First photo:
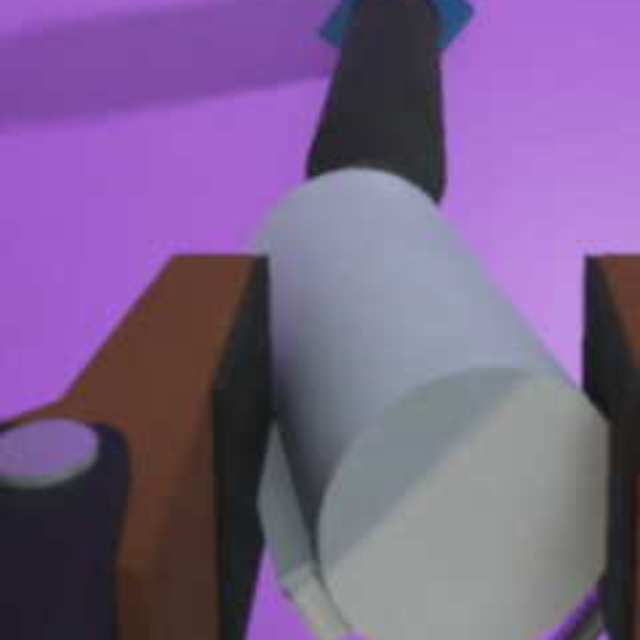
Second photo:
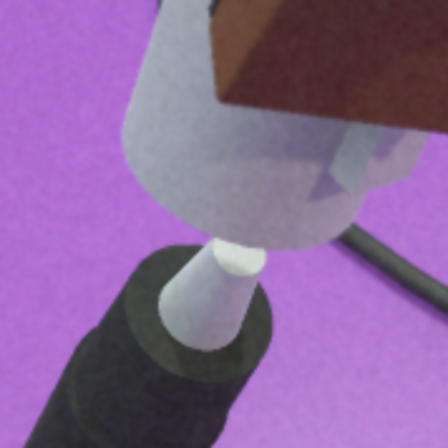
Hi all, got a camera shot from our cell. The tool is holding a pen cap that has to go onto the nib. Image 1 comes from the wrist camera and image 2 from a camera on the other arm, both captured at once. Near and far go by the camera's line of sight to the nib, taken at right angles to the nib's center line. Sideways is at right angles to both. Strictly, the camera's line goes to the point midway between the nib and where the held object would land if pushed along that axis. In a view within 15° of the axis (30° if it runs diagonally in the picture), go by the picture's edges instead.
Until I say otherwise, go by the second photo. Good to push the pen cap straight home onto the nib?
No. Tilt the pen cap's tail end 7 deg to the right and 13 deg toward the viewer, pivoting on its leading end. Move the pen cap 3.4 mm to the right and 2.8 mm away from the viewer. Then slide it straight on.

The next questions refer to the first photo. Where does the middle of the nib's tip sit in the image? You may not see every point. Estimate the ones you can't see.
(364, 263)

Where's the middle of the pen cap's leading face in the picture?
(350, 272)

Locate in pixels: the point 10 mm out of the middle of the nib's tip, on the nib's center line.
(359, 307)

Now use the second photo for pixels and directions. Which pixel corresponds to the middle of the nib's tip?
(239, 251)

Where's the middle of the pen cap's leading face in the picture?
(241, 164)

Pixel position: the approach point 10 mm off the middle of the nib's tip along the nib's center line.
(282, 185)

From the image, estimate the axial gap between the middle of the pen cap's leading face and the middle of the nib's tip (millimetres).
13.0 mm

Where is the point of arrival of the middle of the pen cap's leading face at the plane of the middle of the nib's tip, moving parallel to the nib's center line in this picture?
(189, 252)

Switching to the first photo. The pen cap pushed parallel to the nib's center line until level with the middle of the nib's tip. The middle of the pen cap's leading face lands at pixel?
(358, 219)
